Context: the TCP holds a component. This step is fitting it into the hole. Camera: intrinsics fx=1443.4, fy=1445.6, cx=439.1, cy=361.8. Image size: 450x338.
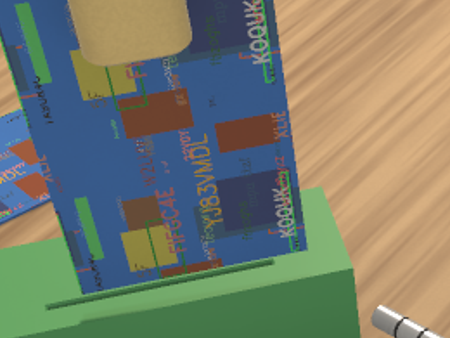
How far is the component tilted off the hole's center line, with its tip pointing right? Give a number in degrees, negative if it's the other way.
1
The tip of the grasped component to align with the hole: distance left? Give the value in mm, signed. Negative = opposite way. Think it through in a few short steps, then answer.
Tip at (196, 271), hole at (161, 284)
Gap along the axis ≈ 4.6 mm
Pushed straight in, it lands at (198, 286)
Its miss has a component of 36.6 px right
Scale that way ≈ 4.22 px/mm
Offset = 36.6 / 4.22 = 8.7 mm
Answer: 8.7
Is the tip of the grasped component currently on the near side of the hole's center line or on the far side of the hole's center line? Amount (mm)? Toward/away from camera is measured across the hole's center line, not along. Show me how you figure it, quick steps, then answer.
Tip at (196, 271), hole at (161, 284)
Gap along the axis ≈ 4.6 mm
Pushed straight in, it lands at (198, 286)
Its miss has a component of 9.5 px to the near side
Scale that way ≈ 2.52 px/mm
Offset = 9.5 / 2.52 = 3.8 mm
Answer: near side, 3.8 mm
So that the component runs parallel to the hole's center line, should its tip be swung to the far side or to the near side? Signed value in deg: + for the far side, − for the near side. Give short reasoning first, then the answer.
Tip at (196, 271)
50 mm back along its center line: (159, 109)
If it were straight, that would be at (159, 87)
The difference has a component of 19.3 px to the near side
At about 2.4 px/mm, that's 19.3 / 2.4 = 8.0 mm
Its top leans asin(8.0 / 50) = 9° that way, so its tip points to the far side
Answer: -9
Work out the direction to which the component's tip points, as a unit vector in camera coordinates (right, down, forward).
[0.02, 0.63, 0.77]
